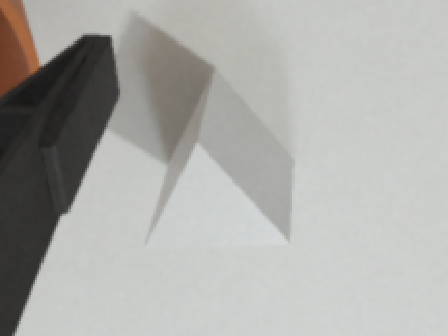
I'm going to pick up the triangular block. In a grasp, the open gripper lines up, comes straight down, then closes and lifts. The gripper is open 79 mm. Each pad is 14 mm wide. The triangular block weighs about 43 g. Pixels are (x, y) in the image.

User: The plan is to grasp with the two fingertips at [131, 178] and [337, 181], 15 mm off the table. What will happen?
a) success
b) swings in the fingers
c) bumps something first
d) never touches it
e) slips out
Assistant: a
